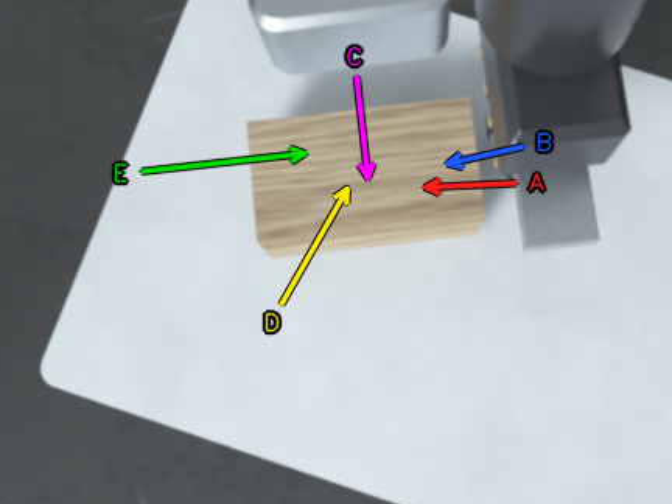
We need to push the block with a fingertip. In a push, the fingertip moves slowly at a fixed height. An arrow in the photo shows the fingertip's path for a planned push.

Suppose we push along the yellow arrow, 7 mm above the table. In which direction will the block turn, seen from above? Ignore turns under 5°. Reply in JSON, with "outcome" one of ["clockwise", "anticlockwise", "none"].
{"outcome": "clockwise"}
